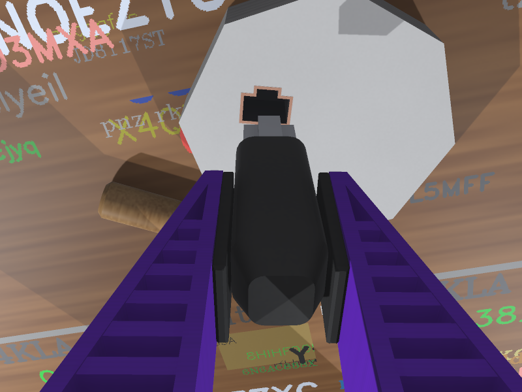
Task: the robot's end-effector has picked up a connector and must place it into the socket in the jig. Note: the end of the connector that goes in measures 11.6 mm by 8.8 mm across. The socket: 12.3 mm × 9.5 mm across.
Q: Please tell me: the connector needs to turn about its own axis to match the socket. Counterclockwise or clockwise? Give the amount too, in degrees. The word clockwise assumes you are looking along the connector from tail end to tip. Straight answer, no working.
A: Clockwise, 4 deg
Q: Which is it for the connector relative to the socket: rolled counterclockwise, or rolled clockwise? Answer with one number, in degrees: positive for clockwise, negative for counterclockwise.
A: -4
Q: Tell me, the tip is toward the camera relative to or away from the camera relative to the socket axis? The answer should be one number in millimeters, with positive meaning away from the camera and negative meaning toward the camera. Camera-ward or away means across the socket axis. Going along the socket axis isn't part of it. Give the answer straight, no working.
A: -2.0
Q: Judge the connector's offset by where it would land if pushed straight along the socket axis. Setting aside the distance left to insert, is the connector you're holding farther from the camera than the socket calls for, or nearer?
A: Nearer
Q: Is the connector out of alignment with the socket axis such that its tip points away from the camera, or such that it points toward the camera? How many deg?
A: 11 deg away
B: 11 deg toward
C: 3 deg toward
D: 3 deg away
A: D
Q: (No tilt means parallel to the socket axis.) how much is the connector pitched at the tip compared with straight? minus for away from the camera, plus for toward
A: -3°
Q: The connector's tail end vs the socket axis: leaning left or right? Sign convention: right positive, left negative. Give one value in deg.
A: 1
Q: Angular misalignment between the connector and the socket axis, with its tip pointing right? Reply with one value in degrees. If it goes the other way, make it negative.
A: -1
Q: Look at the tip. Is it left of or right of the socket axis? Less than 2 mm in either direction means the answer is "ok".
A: ok
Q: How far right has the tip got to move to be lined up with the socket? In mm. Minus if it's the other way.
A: -0.5
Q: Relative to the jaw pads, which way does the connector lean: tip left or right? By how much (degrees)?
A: Left, 1 deg
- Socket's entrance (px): (265, 110)
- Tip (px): (268, 137)
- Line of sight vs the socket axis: 25 deg
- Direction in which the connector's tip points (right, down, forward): [-0.02, -0.52, 0.86]
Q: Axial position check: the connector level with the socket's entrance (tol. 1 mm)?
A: No
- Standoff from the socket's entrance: 19.6 mm
